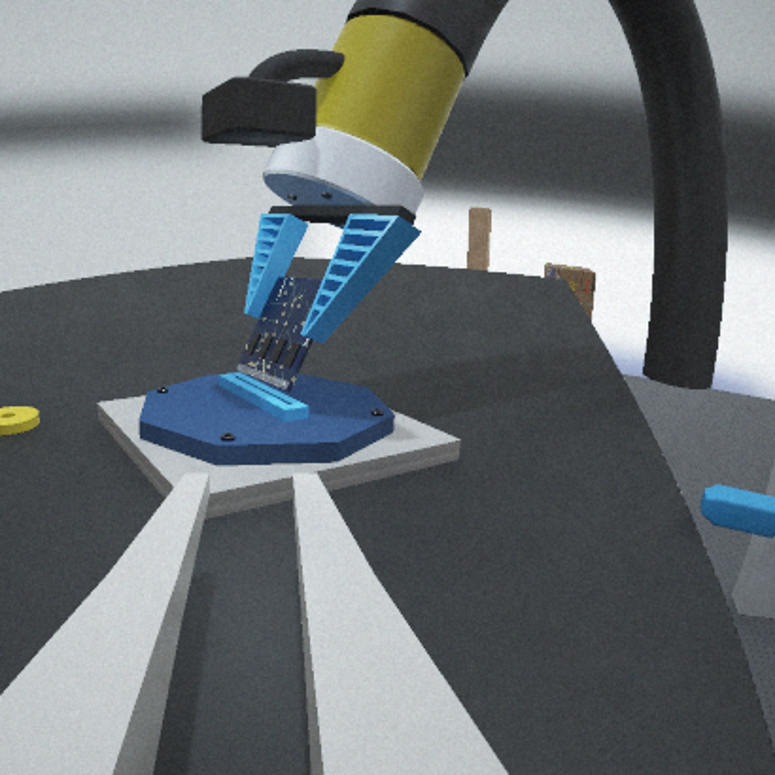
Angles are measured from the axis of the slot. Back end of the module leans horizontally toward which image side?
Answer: Right
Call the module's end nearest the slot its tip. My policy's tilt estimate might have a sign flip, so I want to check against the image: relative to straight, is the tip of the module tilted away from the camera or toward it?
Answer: The tip is tilted toward the camera.
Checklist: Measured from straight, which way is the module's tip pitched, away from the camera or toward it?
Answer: The tip is pitched 16° toward the camera.
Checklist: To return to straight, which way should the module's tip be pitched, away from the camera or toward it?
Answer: The tip should be pitched 16° away from the camera.
